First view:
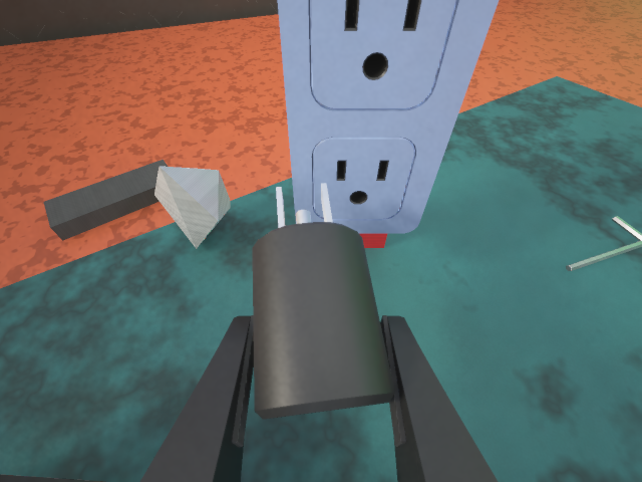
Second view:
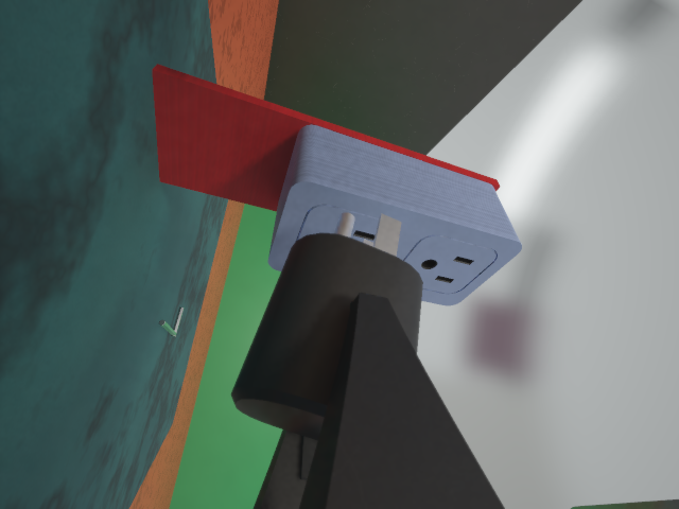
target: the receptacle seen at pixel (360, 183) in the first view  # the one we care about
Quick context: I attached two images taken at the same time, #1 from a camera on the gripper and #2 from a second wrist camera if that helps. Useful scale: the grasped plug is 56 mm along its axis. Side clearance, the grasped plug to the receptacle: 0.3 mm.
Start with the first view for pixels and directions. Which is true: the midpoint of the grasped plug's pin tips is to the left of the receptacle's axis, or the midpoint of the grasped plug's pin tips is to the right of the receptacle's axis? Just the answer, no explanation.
Left

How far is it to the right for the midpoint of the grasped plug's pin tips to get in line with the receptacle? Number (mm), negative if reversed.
+18.3

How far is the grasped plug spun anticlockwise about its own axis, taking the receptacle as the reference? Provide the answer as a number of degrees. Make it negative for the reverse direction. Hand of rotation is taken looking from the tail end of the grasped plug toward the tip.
0.0

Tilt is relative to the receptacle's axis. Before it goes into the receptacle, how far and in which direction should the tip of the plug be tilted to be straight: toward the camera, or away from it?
12.0° away from the camera

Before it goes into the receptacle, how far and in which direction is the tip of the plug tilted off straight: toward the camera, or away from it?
12.0° toward the camera

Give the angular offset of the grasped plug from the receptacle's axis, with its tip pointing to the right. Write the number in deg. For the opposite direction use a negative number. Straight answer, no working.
-5.9

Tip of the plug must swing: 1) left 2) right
2
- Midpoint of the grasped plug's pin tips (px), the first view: (302, 201)
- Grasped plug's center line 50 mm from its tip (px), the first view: (321, 379)
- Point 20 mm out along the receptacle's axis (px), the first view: (366, 229)
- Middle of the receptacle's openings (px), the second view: (344, 243)
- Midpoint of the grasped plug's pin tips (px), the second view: (365, 224)
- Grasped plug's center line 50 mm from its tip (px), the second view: (323, 395)
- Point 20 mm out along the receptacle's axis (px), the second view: (345, 290)
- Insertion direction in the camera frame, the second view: [0.00, -0.76, 0.65]
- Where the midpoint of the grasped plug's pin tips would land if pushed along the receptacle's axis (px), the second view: (364, 206)
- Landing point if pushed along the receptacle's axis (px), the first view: (303, 184)
